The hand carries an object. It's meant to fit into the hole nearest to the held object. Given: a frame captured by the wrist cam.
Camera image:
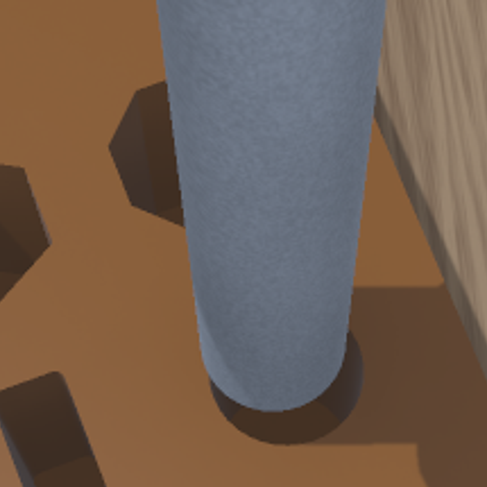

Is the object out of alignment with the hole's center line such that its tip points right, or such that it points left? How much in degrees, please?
0°
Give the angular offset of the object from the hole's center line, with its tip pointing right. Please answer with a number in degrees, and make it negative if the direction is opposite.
0
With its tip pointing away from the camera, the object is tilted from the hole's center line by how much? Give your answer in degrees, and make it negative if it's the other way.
0
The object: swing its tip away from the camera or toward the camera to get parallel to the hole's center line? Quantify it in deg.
0°
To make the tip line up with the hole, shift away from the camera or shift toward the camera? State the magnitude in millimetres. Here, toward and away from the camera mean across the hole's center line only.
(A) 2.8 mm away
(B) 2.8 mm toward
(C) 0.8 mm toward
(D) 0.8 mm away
B
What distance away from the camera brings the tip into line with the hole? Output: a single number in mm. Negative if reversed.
-2.8
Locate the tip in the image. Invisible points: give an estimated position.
(273, 348)
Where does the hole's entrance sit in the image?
(286, 371)
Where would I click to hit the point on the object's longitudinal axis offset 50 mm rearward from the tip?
(271, 55)
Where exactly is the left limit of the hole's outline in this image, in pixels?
(208, 370)
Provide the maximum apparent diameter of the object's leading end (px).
123 px
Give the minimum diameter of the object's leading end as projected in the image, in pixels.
116 px
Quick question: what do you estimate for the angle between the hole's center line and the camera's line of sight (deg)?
30°
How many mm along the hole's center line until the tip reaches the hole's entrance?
1.3 mm
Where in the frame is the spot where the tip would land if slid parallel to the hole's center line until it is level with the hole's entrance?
(273, 353)
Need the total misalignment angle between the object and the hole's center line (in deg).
0°
